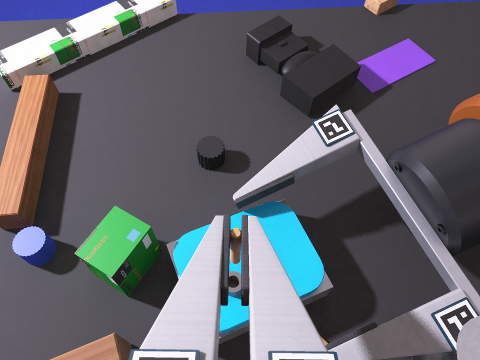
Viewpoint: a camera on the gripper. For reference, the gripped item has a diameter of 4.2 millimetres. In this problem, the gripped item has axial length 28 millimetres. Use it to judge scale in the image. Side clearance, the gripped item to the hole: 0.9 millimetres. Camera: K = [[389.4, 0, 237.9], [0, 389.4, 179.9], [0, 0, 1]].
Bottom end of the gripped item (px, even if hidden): [235, 259]
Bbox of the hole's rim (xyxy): [227, 275, 239, 287]
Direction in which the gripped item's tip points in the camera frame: [-0.01, 0.52, 0.86]
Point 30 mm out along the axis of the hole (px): [233, 259]
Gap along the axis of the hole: 27.9 mm
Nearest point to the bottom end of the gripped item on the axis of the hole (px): [233, 261]
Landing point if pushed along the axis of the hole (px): [235, 279]
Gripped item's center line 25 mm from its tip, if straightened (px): [235, 235]

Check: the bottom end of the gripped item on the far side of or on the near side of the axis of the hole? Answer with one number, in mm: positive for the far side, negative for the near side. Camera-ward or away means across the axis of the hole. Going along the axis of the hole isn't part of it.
1.0

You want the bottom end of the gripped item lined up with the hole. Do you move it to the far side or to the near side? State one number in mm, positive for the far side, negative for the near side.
-1.0
